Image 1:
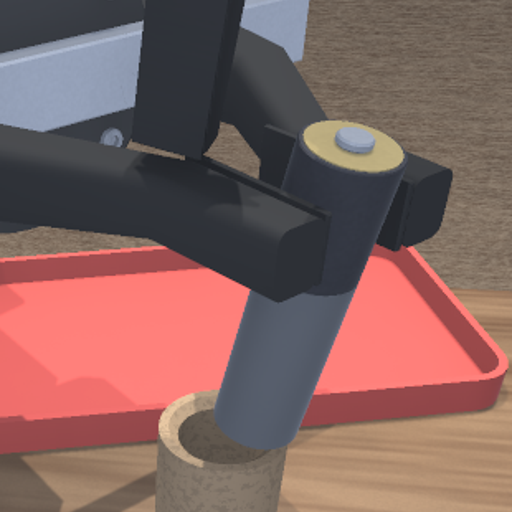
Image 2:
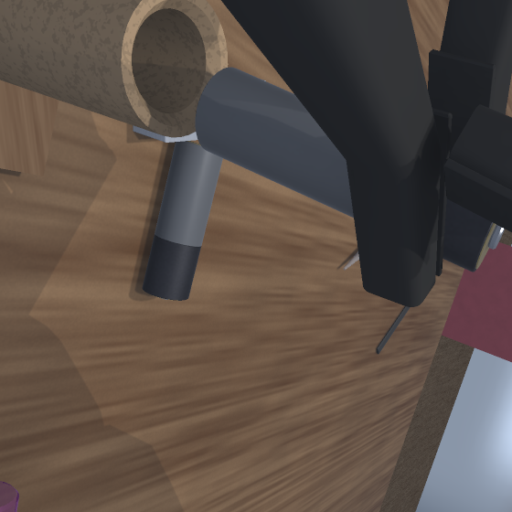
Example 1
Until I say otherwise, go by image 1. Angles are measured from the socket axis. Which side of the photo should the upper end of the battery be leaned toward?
The left.
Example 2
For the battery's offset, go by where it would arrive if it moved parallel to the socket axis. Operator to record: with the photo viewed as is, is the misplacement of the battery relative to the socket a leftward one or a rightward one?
Rightward
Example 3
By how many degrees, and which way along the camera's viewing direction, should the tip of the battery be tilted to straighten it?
5° toward the camera
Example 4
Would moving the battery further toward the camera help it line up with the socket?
No
